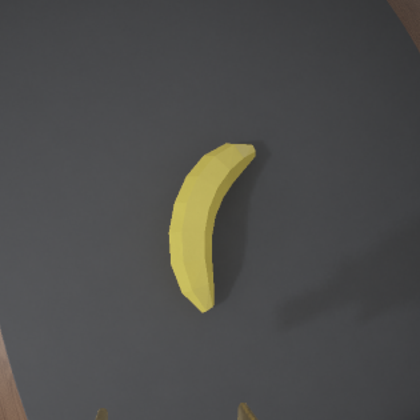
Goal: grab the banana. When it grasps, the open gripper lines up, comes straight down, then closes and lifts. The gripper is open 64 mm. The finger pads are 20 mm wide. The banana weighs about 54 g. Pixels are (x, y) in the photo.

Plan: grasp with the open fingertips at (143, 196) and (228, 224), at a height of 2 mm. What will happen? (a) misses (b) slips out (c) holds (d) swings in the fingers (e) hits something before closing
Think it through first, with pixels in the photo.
Way in: clear.
The fingers overlap it by 23 mm from their tips.
Width at the pads: 30 mm
Once gripped, the pads press on it head-on.
Weight: about 54 g
Center of mass: (204, 213), 7 mm horizontally from the middle of where it's gripped
The pads can hold that.
Answer: c
